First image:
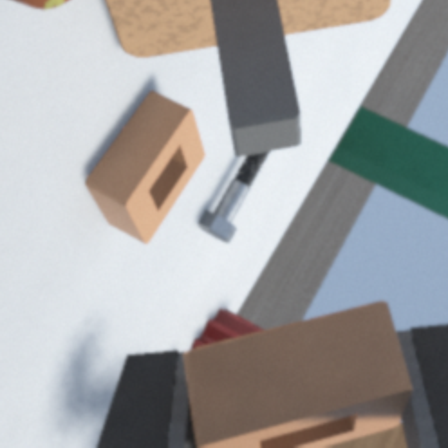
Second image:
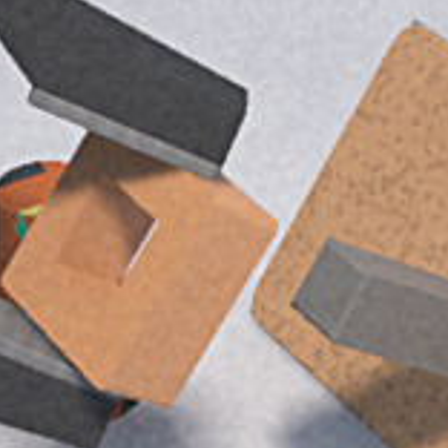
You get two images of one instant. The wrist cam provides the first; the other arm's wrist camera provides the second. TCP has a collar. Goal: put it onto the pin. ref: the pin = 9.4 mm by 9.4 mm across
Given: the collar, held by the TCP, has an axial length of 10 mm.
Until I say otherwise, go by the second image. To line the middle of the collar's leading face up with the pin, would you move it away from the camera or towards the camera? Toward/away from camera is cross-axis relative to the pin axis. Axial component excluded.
away

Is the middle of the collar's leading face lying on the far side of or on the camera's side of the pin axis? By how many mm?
camera's side, 3.1 mm

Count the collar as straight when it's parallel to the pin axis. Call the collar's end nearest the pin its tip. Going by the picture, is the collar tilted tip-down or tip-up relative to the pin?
tip-down

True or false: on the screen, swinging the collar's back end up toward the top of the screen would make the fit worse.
True

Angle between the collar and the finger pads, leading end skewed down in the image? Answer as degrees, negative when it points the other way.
+9
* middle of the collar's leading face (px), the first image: (289, 349)
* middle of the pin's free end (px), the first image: (267, 138)
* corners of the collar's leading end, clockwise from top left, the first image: (181, 350), (388, 297), (376, 348), (204, 394)
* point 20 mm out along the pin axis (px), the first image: (293, 284)
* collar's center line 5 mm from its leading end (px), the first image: (298, 392)
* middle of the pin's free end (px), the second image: (327, 288)
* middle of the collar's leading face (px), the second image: (169, 266)
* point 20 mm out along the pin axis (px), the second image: (203, 250)
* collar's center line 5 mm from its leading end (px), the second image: (136, 254)
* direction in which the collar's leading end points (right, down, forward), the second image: [0.66, 0.27, 0.70]
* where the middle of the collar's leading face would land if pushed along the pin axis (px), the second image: (337, 317)
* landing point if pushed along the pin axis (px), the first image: (256, 152)

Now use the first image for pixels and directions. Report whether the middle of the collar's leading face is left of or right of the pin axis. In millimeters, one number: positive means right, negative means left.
-1.8

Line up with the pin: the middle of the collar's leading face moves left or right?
right

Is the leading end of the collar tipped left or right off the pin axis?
left
